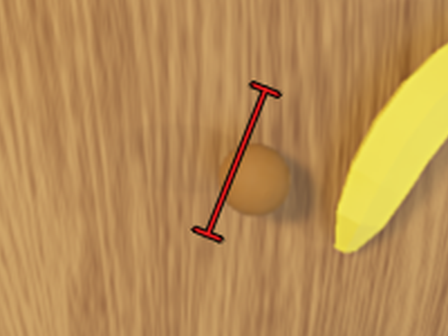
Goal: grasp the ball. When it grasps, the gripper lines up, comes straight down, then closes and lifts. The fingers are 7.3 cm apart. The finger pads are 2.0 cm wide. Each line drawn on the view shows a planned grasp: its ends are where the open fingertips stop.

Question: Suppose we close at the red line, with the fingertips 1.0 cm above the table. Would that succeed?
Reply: Yes
